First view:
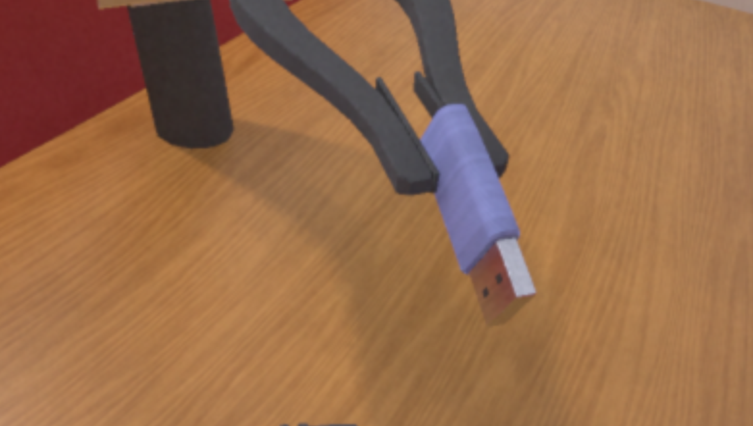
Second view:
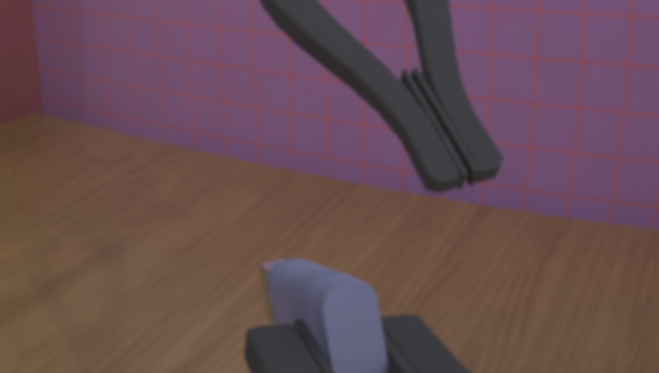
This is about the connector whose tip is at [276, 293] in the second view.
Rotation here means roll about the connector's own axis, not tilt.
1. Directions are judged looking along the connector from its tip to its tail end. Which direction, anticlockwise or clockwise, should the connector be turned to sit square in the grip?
anticlockwise
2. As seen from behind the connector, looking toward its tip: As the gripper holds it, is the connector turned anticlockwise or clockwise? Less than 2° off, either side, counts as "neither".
anticlockwise
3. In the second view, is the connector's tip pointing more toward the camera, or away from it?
away
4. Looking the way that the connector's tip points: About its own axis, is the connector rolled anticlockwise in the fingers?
yes
